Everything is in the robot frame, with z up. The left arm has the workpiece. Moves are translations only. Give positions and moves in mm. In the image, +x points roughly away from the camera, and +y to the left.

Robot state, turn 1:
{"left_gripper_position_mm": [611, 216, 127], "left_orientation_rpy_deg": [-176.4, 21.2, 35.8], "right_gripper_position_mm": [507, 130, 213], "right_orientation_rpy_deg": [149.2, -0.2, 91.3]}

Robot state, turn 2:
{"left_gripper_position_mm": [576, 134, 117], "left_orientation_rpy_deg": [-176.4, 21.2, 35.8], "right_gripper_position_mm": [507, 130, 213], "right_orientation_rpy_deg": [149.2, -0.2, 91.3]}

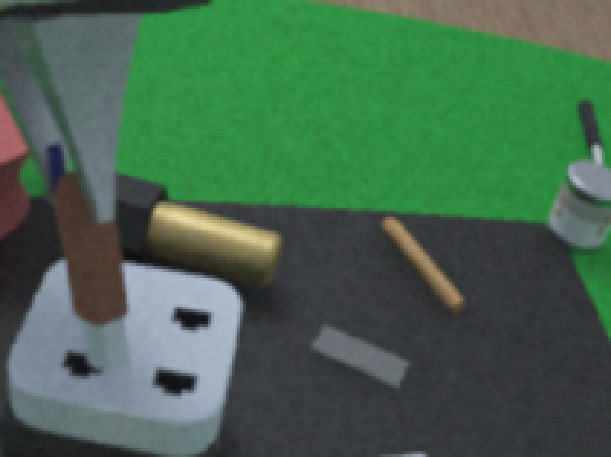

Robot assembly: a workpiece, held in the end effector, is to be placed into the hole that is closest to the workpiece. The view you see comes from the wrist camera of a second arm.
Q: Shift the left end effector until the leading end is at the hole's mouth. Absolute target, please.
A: [578, 141, 113]
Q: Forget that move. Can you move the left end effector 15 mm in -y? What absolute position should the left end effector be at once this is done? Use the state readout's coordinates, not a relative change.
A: [576, 119, 117]
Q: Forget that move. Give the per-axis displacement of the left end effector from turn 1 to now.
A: [-35, -82, -10]
